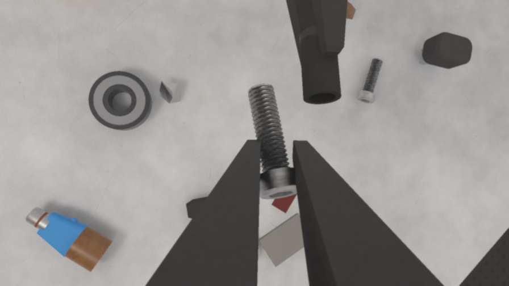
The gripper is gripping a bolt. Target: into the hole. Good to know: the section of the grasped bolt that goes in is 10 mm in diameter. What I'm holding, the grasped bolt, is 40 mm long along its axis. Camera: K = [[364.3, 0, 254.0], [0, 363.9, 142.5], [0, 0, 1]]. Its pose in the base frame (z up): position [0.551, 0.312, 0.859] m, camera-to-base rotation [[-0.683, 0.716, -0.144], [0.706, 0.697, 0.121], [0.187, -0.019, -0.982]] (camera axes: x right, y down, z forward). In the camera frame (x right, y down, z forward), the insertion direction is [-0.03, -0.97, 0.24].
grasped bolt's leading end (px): (260, 89)
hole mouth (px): (322, 97)
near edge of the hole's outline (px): (322, 93)
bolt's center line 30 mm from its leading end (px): (275, 166)
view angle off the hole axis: 70°
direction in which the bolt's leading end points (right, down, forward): [-0.17, -0.93, 0.32]
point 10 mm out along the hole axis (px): (323, 121)
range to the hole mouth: 15.4 cm
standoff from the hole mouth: 1.8 mm
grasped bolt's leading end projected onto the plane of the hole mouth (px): (260, 85)
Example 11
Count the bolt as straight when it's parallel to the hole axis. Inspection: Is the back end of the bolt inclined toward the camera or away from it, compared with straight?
The back end is inclined 4° toward the camera.
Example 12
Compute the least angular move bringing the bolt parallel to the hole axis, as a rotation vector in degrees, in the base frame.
[-4, 6, -7]
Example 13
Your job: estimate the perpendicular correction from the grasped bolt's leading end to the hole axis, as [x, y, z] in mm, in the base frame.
[-17.6, 22.0, -10.0]
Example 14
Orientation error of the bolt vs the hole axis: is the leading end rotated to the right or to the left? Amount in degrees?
left, 9°
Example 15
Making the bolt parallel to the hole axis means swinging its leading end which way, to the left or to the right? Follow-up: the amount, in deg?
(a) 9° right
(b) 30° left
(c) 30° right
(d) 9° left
a
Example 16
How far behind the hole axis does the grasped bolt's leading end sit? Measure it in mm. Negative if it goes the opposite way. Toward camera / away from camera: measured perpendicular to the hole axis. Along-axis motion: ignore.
-18.3
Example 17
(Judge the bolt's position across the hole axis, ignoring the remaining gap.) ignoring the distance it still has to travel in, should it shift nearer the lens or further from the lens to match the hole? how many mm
further from the lens, 18.3 mm
